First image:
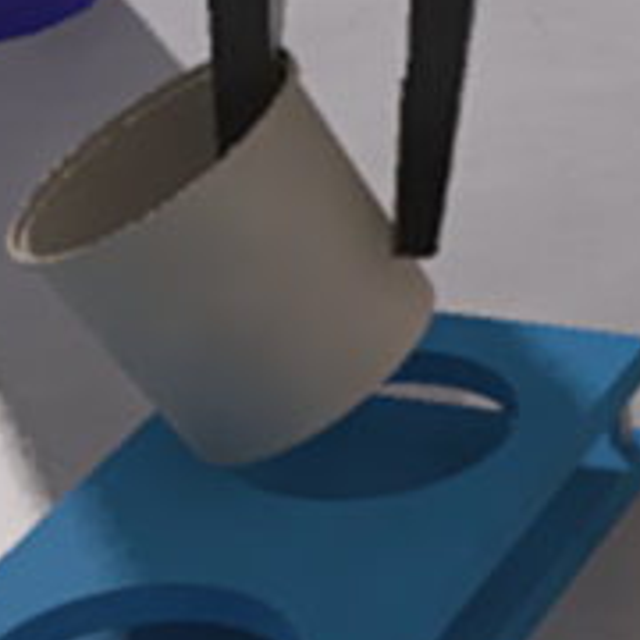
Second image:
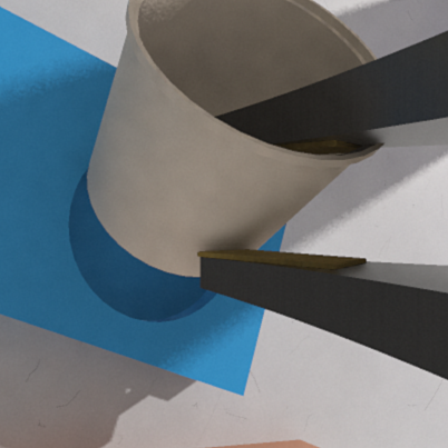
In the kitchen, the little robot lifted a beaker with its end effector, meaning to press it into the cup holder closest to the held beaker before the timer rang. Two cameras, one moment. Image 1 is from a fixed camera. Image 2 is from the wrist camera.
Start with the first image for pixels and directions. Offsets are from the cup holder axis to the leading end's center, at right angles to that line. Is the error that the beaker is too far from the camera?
Yes
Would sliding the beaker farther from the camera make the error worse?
Yes
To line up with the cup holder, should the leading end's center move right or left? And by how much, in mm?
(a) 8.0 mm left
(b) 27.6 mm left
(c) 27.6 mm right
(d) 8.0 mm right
d
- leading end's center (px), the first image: (313, 366)
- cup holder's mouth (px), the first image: (367, 422)
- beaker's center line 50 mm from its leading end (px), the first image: (152, 153)
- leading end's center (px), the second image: (177, 193)
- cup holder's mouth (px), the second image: (158, 227)
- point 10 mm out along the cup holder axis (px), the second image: (174, 223)
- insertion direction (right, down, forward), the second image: [-0.37, 0.15, 0.92]
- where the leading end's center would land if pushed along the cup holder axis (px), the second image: (160, 199)
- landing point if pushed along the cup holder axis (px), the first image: (321, 423)
